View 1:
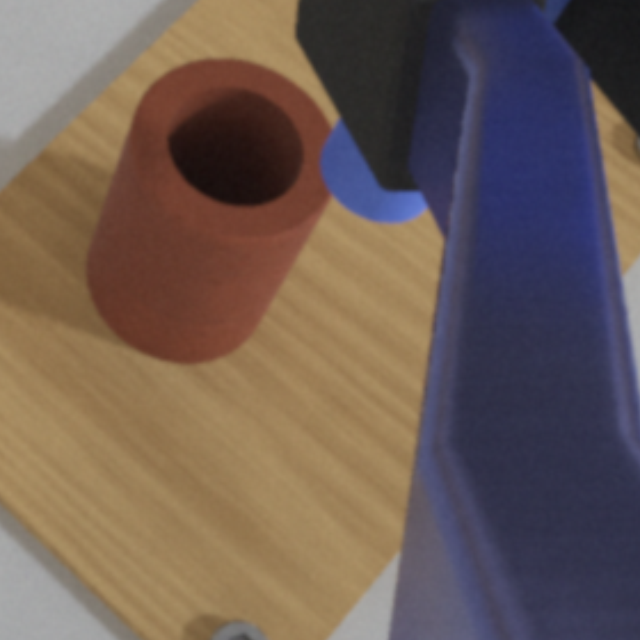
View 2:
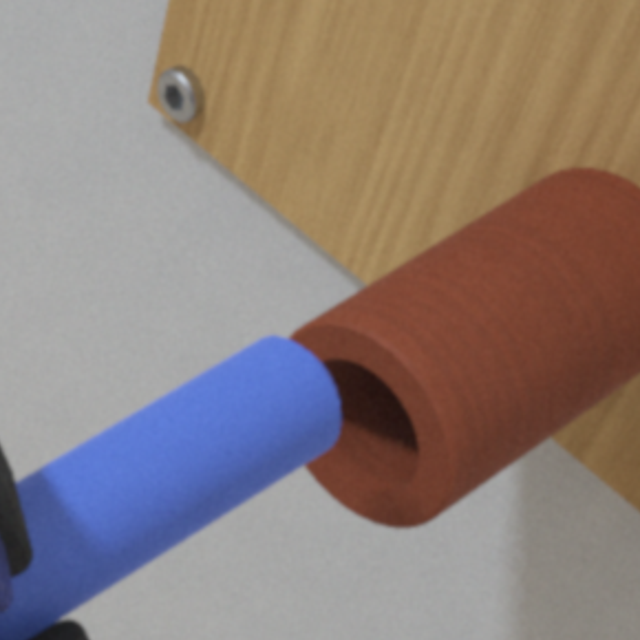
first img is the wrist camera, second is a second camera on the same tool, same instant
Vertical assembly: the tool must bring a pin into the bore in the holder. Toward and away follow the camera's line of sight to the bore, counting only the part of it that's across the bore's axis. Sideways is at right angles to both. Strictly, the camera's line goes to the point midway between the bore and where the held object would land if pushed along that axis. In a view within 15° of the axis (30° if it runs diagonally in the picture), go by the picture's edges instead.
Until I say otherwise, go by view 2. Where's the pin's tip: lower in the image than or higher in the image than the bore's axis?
Higher
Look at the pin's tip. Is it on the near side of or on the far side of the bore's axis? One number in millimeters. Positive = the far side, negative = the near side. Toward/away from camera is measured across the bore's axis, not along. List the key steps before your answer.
View 2: tip at (301, 389), bore at (358, 427)
View 1: tip at (375, 176), bore at (235, 145)
Let g be the gap along the axis, d the offset away from view 2's camera, and s the offset downward in view 2
s ≈ -5.4 mm
In view 2 it looks 2.1 mm out along the axis: 0.79 g + 0.61 d + 0.01 s = 2.1
In view 1 it looks 12.5 mm across the axis (right is positive): -0.76 d - 0.65 s = 12.5
Solving: g = 11.9 mm, d = -11.8 mm
So: -11.8
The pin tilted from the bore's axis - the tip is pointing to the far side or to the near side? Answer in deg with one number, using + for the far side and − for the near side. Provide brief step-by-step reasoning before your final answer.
If it were straight, the pin would be seen about 53° from end-on
It's seen about 54° from end-on
Its rear end leans 54 - 53 = 1° to the far side, so its tip points to the near side
So: -1
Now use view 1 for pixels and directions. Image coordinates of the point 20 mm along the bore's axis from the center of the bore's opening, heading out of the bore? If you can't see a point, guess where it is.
(279, 47)
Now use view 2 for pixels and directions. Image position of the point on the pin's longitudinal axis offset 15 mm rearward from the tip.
(164, 473)
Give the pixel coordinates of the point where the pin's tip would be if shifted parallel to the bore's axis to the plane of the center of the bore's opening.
(399, 327)
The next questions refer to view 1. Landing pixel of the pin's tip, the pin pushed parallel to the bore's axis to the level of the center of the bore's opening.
(343, 229)
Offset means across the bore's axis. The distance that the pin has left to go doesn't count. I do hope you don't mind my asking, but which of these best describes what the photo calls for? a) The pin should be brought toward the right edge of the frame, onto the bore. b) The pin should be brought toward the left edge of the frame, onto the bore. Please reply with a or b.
b
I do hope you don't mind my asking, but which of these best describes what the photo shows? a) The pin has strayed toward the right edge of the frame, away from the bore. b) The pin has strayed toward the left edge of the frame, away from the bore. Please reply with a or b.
a
